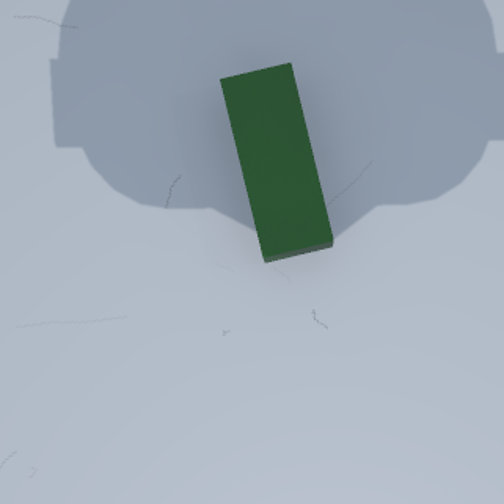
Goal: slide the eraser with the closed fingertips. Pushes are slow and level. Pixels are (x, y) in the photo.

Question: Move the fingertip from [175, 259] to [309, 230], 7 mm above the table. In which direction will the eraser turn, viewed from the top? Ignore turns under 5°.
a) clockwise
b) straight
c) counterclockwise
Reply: c

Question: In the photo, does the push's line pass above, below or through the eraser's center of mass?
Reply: Below it

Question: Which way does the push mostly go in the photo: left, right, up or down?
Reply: right
